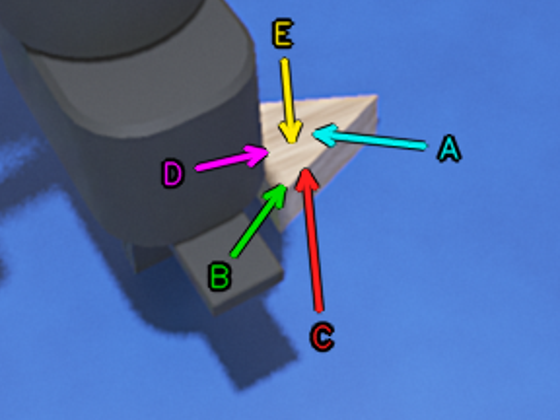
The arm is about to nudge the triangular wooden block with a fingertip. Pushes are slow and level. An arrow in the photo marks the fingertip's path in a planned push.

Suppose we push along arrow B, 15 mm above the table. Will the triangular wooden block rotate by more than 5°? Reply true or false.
true

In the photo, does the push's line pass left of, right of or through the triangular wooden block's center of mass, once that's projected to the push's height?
Right of it

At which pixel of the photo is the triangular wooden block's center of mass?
(293, 150)

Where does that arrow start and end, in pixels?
From (233, 254) to (281, 188)
